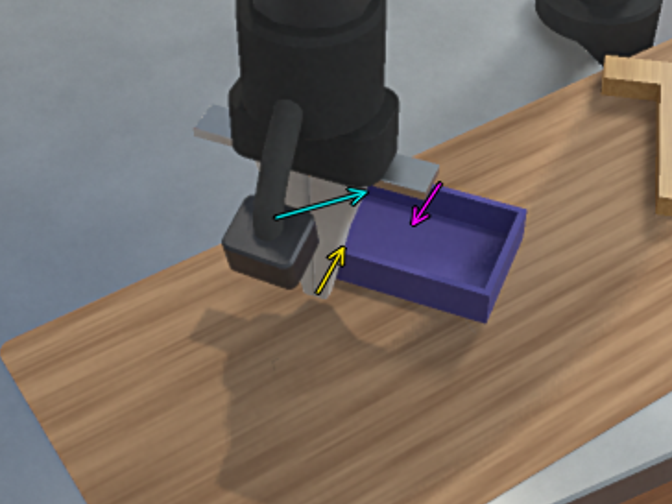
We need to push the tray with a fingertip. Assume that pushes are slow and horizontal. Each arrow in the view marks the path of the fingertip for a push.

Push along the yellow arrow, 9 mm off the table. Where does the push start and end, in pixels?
From (317, 292) to (342, 248)

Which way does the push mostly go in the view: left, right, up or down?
up

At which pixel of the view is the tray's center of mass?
(405, 241)

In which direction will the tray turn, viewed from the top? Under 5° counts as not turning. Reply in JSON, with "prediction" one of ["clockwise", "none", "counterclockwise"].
{"prediction": "clockwise"}
